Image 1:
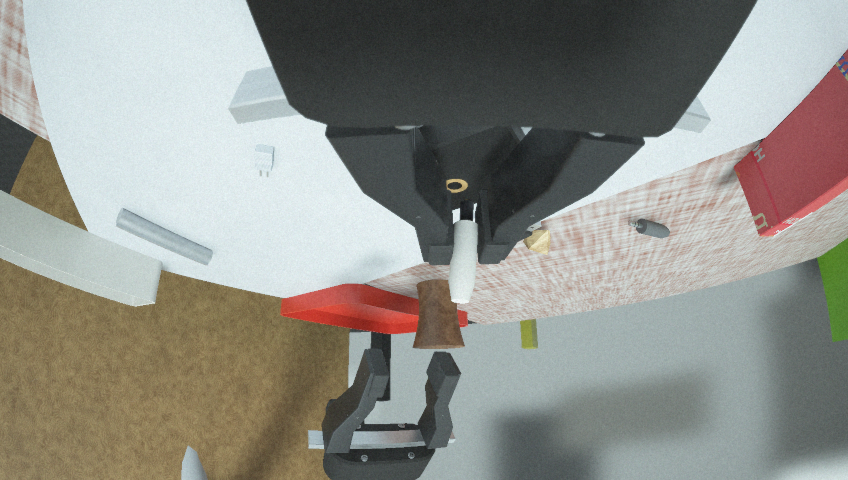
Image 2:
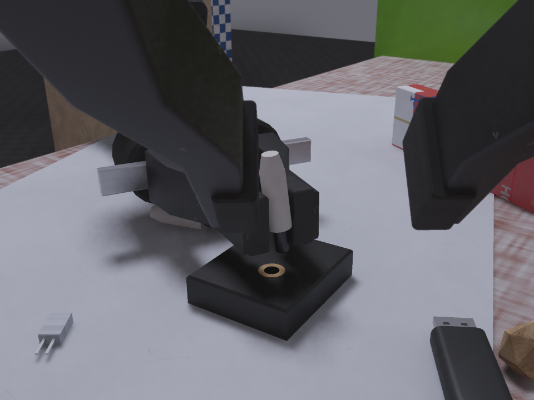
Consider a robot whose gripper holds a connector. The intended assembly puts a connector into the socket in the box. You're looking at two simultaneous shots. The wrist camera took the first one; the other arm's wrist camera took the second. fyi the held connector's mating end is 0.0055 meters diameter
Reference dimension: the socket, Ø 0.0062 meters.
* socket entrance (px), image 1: x=454, y=185
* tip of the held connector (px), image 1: x=467, y=201
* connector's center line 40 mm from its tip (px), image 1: x=460, y=298
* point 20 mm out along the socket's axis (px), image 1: x=457, y=229
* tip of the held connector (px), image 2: x=282, y=251
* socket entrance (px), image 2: x=271, y=270
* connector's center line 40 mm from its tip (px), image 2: x=270, y=156
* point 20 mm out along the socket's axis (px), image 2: x=271, y=224
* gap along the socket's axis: 0.008 m
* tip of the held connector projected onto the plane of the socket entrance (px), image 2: x=282, y=267
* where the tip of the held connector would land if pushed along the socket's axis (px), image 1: x=466, y=185
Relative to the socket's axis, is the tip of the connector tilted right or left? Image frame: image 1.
right
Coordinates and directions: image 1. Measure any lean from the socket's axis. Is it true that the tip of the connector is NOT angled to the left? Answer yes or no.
yes
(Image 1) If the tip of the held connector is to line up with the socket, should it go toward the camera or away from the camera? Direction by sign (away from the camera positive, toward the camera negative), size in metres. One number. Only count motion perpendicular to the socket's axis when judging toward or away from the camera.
-0.001
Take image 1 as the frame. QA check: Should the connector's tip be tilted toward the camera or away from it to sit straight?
The tip should be tilted 2° toward the camera.
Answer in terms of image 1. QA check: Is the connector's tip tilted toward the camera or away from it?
The tip is tilted 2° away from the camera.
